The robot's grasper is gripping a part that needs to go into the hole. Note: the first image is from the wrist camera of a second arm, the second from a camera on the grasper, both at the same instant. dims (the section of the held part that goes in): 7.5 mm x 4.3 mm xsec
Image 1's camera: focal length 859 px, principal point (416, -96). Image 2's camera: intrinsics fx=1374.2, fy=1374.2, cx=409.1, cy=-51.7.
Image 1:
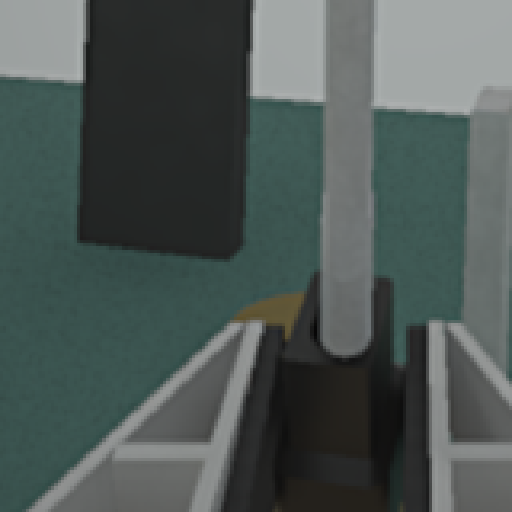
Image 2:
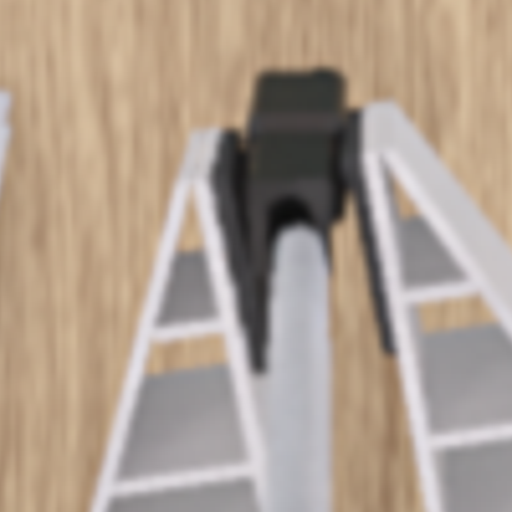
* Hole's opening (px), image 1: (340, 316)
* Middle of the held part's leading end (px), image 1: (346, 324)
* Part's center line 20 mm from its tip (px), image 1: (350, 127)
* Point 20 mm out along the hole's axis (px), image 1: (333, 127)
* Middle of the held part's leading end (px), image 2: (302, 259)
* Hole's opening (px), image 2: (290, 229)
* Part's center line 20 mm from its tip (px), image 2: (300, 386)
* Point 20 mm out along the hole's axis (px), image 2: (276, 354)
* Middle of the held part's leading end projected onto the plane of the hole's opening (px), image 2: (303, 250)
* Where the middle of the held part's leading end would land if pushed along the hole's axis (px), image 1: (347, 338)
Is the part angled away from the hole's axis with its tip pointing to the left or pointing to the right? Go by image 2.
Left
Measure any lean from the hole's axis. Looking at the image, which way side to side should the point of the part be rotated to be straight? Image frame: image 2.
Right
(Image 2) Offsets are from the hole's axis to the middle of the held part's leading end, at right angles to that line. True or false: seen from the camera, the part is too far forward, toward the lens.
False
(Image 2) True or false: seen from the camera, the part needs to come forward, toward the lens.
True
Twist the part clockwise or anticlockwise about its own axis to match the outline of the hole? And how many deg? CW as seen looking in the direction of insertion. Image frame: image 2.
10° clockwise
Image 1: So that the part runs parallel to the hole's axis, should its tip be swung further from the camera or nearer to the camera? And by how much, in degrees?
0°
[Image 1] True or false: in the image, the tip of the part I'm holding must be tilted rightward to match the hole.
True
